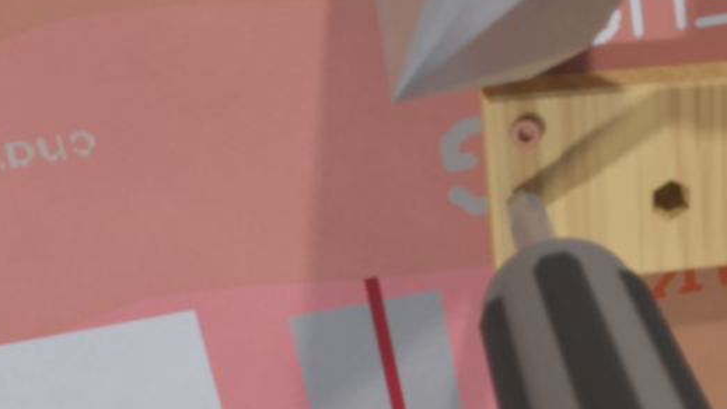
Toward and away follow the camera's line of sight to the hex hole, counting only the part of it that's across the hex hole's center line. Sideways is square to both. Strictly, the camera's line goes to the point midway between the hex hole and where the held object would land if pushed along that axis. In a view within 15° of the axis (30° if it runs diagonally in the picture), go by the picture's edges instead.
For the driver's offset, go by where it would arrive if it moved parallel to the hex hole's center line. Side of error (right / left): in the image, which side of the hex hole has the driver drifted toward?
Left
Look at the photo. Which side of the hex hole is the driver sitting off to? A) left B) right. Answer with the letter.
A
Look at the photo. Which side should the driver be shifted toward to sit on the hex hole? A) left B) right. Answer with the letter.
B
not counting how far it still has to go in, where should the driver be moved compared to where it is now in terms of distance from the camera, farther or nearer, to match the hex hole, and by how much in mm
farther, 10.9 mm
